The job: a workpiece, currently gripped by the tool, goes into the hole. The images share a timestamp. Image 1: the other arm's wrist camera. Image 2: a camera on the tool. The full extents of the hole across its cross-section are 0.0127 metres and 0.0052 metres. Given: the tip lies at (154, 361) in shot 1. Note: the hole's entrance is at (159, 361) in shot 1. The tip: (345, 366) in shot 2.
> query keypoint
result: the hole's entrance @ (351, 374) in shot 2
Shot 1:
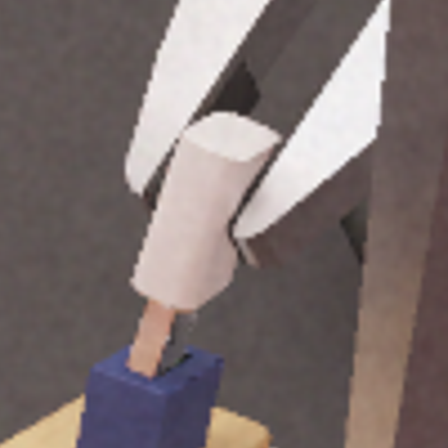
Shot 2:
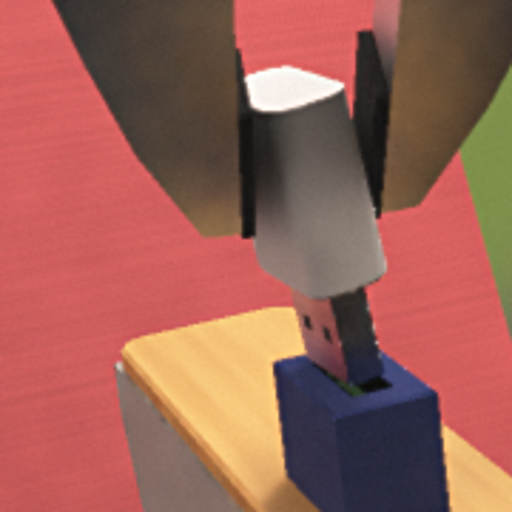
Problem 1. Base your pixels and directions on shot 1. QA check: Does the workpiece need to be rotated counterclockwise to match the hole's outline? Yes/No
No
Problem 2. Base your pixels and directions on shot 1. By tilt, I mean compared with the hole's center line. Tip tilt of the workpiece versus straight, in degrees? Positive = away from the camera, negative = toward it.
+2°
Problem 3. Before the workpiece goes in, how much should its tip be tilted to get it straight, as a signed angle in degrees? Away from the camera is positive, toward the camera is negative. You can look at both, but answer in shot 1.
-2°
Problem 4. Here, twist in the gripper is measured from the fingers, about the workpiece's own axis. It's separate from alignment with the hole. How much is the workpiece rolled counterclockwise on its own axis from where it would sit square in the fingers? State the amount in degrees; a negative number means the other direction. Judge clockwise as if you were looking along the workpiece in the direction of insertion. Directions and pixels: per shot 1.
17
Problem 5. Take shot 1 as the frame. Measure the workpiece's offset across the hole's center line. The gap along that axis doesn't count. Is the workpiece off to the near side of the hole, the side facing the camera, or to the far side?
near
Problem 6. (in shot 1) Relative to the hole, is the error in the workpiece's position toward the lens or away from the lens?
Toward the lens
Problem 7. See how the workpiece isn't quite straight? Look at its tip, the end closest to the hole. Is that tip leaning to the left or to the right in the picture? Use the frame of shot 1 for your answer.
Left
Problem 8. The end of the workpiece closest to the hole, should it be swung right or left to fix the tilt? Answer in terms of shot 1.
It should be swung right.
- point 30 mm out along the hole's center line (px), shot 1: (202, 155)
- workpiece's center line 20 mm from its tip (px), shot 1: (198, 233)
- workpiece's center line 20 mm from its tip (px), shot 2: (306, 205)
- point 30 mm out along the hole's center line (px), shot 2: (322, 120)
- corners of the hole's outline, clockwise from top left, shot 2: (310, 362), (351, 352), (394, 386), (351, 397)
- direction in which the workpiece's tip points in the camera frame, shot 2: [0.23, 0.94, 0.24]
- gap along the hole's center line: 0.4 mm
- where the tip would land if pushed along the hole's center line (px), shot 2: (345, 369)
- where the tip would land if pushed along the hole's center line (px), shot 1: (153, 364)
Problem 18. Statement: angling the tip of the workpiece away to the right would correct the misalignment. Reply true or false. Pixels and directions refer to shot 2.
false
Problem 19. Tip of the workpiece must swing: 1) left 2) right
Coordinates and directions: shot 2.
1
